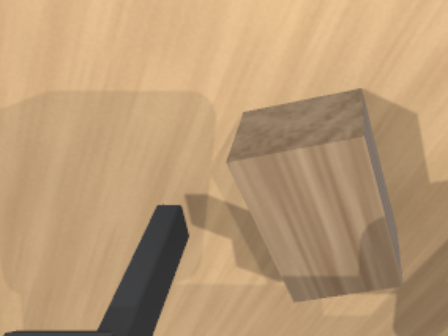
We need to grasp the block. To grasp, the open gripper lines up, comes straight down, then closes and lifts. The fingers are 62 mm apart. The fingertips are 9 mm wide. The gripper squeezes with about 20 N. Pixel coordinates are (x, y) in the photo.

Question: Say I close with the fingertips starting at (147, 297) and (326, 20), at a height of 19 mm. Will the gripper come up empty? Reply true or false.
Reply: true
